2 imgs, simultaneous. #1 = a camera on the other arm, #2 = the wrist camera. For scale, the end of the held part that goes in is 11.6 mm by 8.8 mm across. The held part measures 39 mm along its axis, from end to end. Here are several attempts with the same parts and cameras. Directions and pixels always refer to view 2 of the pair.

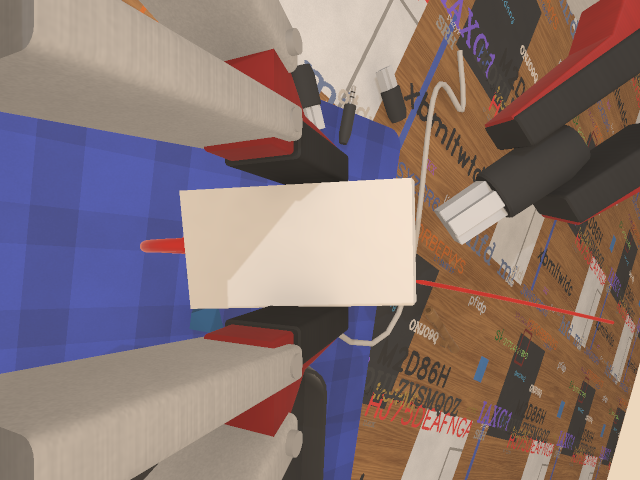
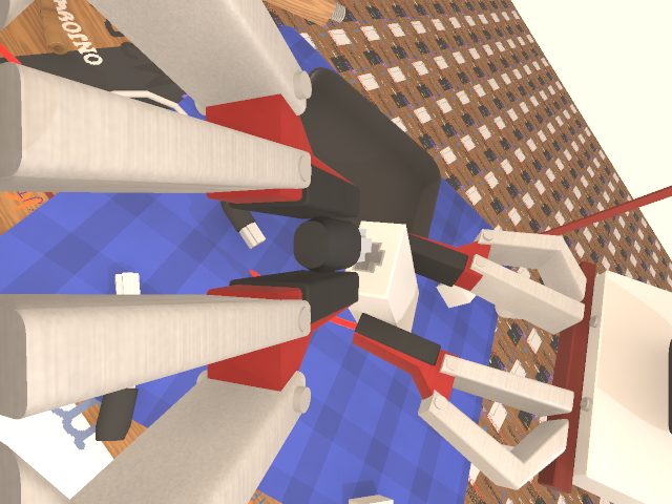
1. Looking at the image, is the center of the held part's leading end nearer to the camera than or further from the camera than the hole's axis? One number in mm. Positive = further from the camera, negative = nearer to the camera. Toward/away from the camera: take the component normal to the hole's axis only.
-1.3
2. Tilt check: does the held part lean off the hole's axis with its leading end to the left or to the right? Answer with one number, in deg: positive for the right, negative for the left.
16
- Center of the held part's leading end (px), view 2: (357, 244)
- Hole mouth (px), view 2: (367, 256)
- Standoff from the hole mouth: 11.2 mm

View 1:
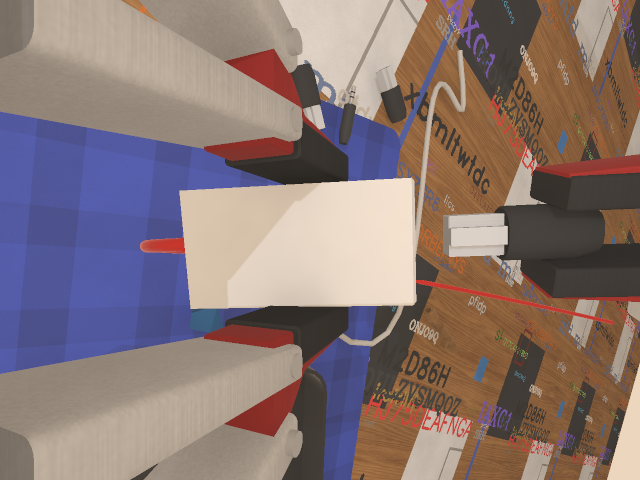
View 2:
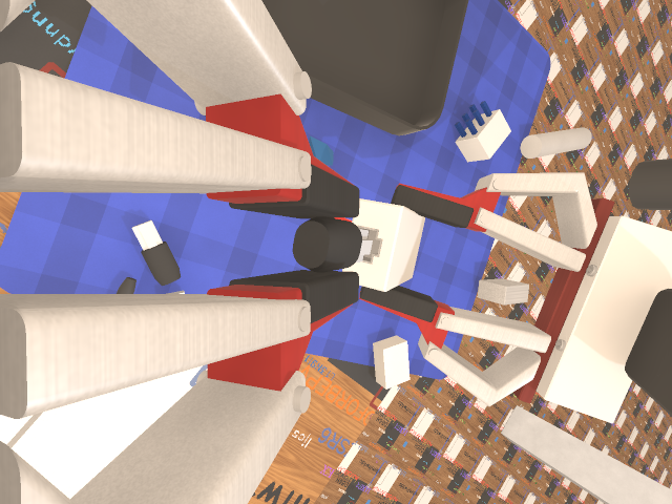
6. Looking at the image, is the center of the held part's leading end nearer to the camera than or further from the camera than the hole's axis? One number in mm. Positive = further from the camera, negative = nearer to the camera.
-0.3
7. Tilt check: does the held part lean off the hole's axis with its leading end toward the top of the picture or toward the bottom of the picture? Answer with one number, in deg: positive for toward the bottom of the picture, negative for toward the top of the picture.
0
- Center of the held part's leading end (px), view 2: (357, 244)
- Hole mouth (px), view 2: (364, 244)
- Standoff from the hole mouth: 10.6 mm

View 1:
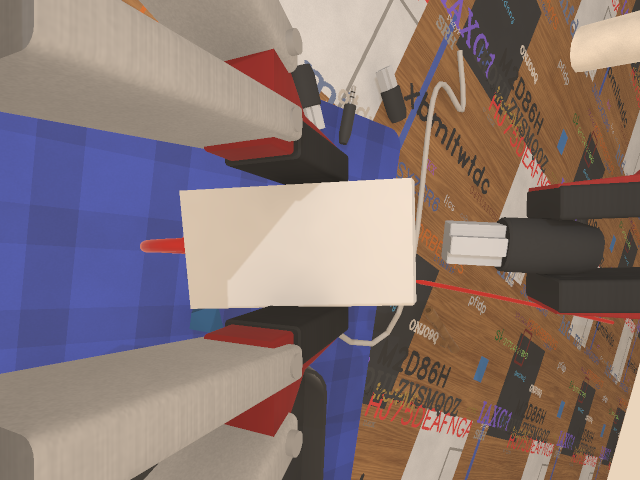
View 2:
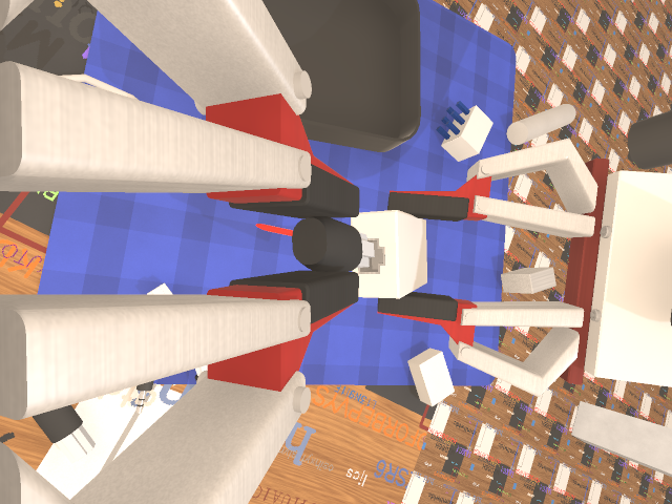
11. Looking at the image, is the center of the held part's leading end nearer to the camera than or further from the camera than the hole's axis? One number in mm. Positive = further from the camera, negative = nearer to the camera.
-0.3
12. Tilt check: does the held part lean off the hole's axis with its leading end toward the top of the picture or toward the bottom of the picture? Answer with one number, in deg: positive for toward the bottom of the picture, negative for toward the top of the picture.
5
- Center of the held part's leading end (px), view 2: (359, 251)
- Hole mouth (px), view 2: (368, 256)
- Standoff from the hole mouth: 10.6 mm
